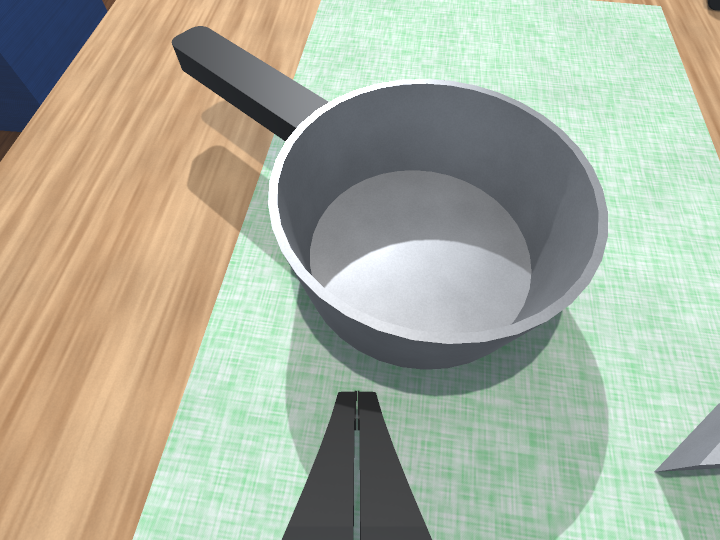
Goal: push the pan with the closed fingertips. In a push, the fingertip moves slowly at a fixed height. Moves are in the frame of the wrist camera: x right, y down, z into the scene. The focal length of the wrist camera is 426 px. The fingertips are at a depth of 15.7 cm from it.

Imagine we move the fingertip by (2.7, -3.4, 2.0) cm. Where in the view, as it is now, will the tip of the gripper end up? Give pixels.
(421, 299)

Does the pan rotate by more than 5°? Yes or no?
Yes
